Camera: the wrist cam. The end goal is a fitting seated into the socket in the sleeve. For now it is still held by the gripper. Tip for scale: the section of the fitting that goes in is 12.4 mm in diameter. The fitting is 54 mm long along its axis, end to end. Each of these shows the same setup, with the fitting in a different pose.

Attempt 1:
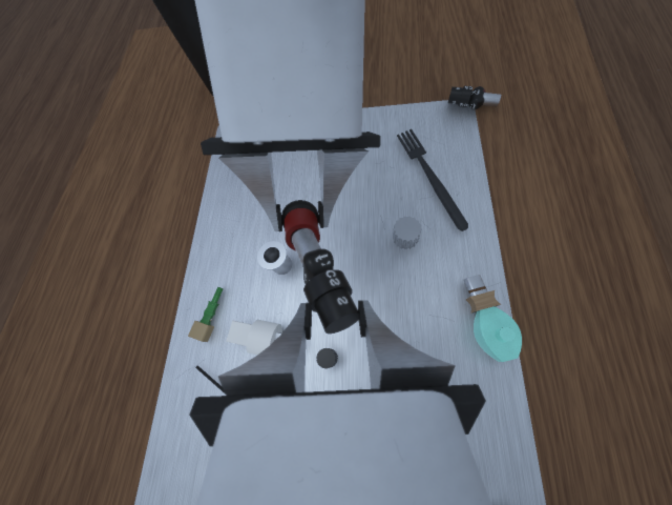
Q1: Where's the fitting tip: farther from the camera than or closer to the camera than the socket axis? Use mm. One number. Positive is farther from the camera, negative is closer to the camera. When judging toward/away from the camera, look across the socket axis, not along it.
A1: -4

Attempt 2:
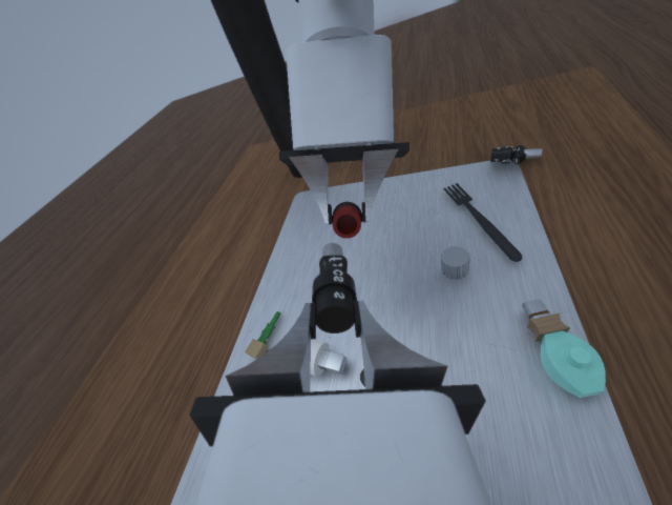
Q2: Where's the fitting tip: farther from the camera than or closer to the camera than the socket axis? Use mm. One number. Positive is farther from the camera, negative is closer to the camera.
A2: +9

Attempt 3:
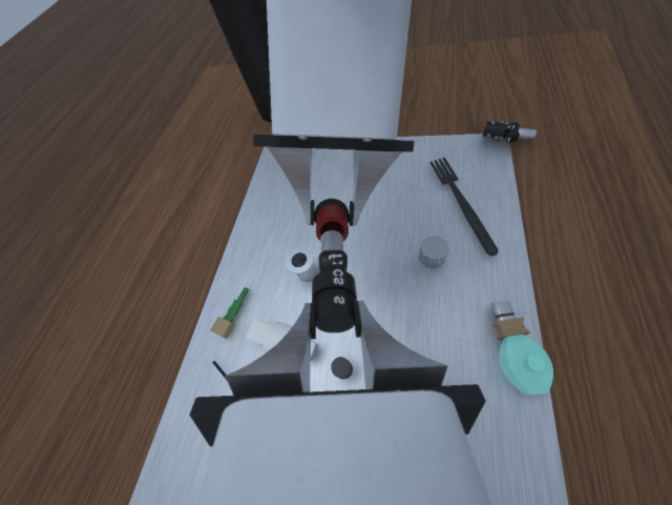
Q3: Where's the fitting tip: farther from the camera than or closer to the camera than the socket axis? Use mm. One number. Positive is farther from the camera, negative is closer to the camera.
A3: 0
